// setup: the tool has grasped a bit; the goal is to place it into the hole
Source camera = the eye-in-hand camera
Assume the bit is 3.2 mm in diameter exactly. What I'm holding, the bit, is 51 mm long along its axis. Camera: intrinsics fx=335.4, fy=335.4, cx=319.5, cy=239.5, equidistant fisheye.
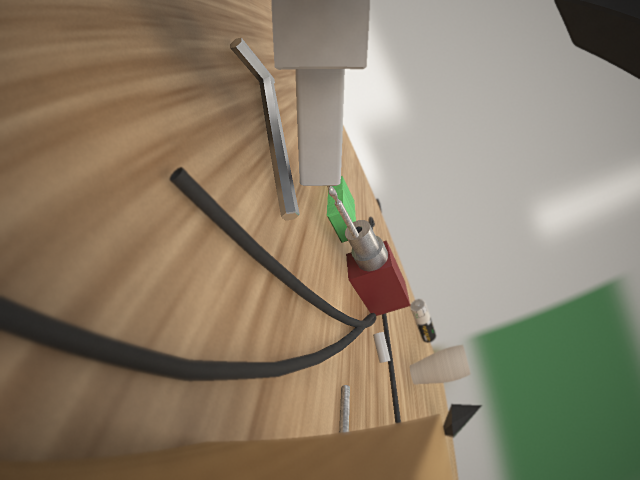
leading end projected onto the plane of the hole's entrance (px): (357, 237)
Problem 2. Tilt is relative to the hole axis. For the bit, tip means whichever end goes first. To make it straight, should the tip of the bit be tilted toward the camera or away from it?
The tip should be tilted 3° toward the camera.
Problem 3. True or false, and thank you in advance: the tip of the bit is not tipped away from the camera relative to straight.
False
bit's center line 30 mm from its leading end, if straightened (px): (329, 188)
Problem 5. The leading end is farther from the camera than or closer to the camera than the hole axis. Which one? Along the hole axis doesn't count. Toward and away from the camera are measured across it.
closer
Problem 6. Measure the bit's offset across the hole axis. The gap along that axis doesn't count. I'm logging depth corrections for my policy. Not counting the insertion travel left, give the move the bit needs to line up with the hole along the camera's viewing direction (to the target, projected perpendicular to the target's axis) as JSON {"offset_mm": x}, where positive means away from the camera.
{"offset_mm": 5.2}
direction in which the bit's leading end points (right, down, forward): [0.41, 0.62, 0.67]
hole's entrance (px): (357, 229)
